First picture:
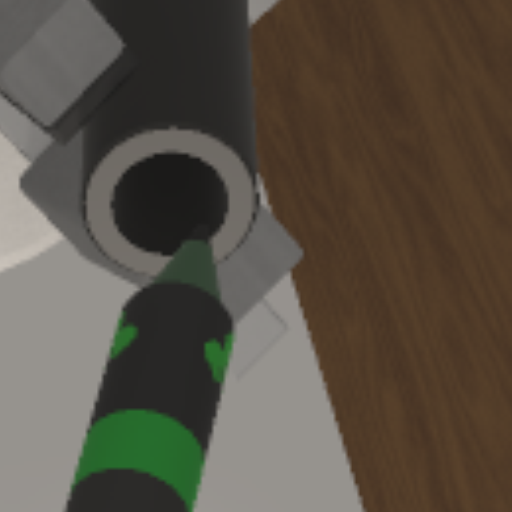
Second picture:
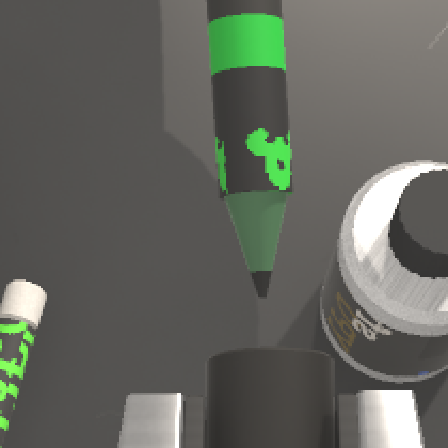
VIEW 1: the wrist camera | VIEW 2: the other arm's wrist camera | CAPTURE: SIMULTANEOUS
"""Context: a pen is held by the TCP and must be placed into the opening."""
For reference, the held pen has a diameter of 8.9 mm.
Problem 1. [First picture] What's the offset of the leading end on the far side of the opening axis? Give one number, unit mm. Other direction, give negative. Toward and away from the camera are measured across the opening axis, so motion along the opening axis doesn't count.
-2.9

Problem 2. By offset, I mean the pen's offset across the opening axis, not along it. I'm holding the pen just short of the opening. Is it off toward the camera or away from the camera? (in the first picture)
It's off toward the camera.

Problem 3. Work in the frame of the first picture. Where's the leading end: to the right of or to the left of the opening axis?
Right

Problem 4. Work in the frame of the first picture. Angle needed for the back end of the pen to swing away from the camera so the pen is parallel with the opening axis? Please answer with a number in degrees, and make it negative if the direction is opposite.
-4

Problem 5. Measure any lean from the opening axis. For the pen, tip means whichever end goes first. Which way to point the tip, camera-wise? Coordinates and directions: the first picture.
Away from the camera.

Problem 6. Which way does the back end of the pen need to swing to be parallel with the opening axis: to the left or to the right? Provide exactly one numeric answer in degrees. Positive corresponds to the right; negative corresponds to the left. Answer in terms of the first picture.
10

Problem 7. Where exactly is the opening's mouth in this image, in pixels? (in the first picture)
(169, 204)

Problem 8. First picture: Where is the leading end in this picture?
(202, 229)

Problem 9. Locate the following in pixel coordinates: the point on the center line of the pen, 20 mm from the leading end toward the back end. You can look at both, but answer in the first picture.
(158, 398)

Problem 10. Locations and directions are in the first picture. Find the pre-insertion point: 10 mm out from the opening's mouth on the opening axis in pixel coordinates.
(170, 275)

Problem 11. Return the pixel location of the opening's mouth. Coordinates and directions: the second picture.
(269, 358)

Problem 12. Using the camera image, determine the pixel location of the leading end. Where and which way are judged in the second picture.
(262, 297)

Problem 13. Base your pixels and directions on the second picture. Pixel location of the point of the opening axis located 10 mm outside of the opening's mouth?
(268, 273)

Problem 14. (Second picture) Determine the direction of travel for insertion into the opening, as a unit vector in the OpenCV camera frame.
[0.01, 0.99, -0.16]

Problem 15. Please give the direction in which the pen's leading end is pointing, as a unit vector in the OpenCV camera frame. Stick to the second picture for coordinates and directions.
[0.06, 1.00, 0.02]

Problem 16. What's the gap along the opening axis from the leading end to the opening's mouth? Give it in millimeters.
8.1 mm

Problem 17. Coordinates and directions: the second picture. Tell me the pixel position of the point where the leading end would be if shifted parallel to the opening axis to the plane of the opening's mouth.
(263, 364)

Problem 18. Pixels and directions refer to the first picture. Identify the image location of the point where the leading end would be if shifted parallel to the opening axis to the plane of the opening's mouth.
(201, 172)

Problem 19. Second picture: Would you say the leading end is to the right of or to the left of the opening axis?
Left

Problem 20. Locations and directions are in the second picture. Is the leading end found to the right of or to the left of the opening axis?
Left
